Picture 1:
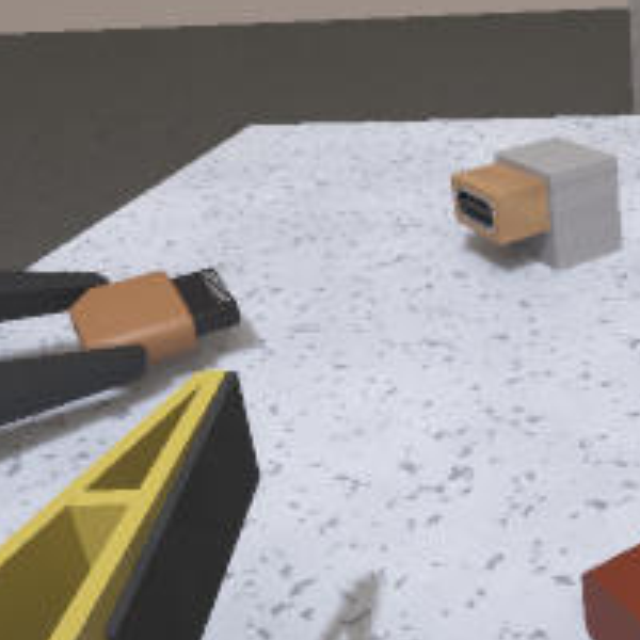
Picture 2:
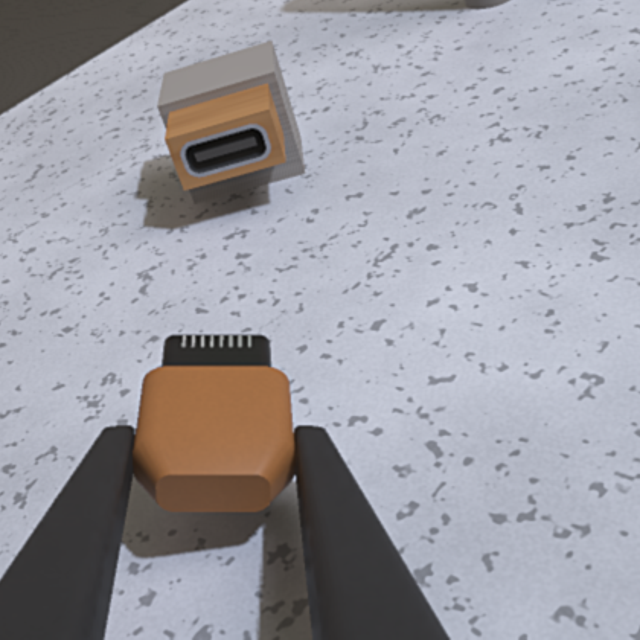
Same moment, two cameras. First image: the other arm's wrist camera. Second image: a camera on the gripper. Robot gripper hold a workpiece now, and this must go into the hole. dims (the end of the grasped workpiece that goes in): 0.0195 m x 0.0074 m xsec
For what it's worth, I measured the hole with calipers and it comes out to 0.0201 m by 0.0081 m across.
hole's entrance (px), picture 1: (474, 209)
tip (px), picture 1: (226, 295)
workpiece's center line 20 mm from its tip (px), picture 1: (147, 318)
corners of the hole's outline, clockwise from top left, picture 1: (456, 188), (490, 204), (493, 230), (459, 213)
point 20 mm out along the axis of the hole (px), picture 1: (413, 226)
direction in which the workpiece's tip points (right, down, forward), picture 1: [0.81, -0.28, 0.51]
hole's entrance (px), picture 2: (225, 150)
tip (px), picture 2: (217, 350)
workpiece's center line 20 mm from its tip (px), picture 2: (215, 423)
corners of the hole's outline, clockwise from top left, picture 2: (181, 147), (259, 125), (269, 154), (192, 175)
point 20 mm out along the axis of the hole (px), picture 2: (224, 188)
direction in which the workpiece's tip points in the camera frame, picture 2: [0.00, -0.53, 0.85]
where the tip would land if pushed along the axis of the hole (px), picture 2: (224, 168)
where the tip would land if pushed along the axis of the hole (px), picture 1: (473, 222)
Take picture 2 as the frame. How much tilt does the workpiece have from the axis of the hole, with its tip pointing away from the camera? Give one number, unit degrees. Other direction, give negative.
+1
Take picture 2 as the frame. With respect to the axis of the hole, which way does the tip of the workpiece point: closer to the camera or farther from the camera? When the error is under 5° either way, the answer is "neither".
neither
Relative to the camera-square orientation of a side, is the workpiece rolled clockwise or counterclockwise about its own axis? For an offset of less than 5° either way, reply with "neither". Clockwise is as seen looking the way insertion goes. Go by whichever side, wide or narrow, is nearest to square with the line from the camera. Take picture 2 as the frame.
neither
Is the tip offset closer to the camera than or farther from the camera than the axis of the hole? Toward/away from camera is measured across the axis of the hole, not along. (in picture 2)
farther
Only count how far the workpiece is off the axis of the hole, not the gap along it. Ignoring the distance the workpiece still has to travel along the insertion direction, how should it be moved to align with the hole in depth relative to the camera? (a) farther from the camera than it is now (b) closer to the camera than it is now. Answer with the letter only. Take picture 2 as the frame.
b
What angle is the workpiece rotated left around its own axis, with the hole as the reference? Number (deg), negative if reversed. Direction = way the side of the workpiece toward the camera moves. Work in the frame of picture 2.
-18
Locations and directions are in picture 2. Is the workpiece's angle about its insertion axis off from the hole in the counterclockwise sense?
No.
